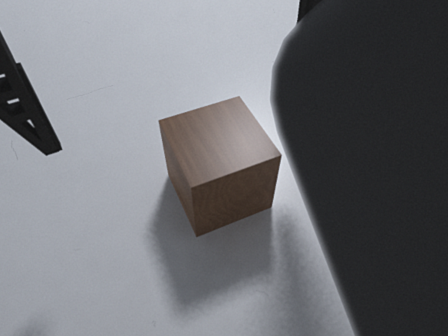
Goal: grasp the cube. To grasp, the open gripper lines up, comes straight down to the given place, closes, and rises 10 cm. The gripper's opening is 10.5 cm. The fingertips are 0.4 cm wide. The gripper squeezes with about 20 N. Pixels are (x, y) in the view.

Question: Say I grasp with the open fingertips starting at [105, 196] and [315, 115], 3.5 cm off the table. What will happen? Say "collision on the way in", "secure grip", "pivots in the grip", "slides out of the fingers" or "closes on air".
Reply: secure grip
